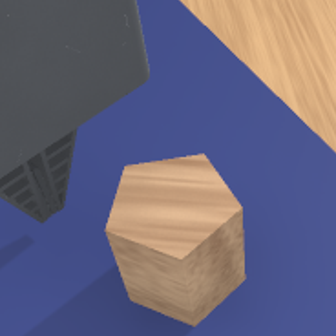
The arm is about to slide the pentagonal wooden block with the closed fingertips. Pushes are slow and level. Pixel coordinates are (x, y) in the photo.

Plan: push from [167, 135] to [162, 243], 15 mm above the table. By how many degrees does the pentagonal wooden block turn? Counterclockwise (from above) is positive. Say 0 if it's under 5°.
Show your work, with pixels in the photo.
In the photo, it goes mostly down.
The center of mass is at [179, 241]. Projected to the push's height, it's at [181, 252].
The push's line passes left of the center of mass.
Pushing down, left of the center of mass, turns it counterclockwise.
Answer: 36
